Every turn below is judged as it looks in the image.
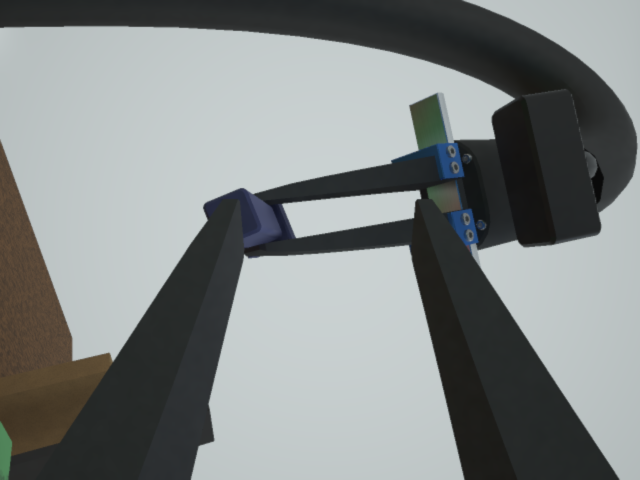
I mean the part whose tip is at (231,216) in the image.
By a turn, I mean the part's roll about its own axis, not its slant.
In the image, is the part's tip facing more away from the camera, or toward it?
Toward

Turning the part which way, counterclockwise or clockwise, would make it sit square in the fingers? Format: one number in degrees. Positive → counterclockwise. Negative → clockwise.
-11
